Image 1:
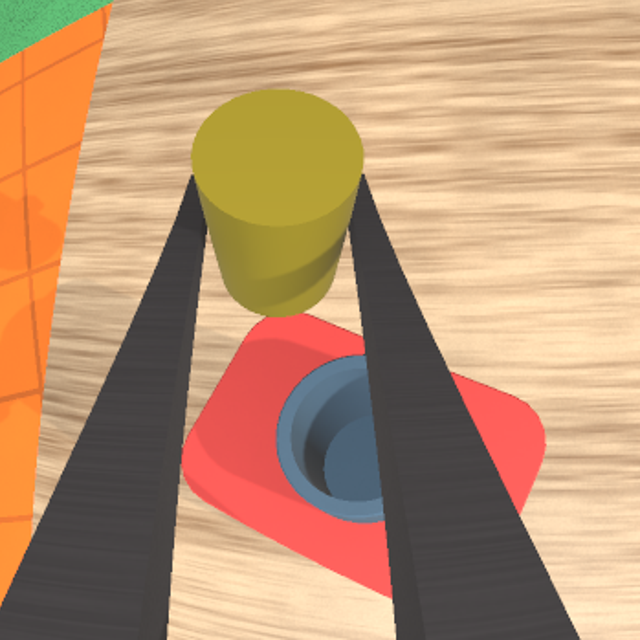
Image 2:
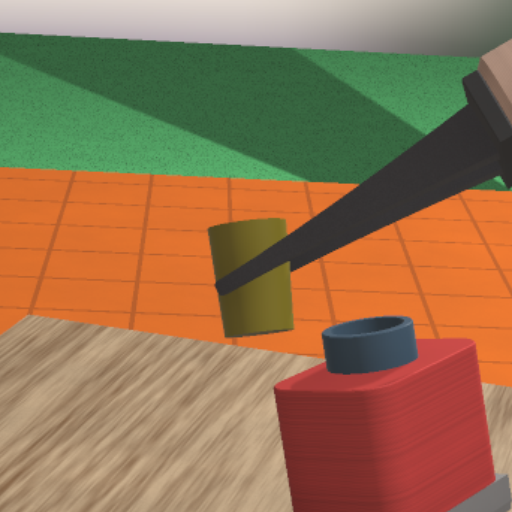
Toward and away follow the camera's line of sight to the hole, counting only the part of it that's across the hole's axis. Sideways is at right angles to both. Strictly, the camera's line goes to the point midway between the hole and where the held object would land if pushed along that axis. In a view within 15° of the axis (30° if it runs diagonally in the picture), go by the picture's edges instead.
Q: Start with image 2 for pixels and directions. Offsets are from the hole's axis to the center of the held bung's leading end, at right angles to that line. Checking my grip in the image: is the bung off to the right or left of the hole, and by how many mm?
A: Left, 36.4 mm

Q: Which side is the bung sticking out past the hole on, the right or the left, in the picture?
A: left

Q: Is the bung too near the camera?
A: Yes

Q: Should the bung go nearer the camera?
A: No

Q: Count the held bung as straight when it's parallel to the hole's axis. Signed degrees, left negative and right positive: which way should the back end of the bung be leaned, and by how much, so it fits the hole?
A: -2.0°

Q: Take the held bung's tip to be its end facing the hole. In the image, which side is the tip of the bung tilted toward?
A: Left

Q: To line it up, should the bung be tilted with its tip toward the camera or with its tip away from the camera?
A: Tilt it 13.1° with its tip away from the camera.

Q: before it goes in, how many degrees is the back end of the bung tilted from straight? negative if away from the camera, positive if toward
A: -13.1°

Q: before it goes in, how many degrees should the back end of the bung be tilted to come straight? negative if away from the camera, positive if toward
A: +13.1°
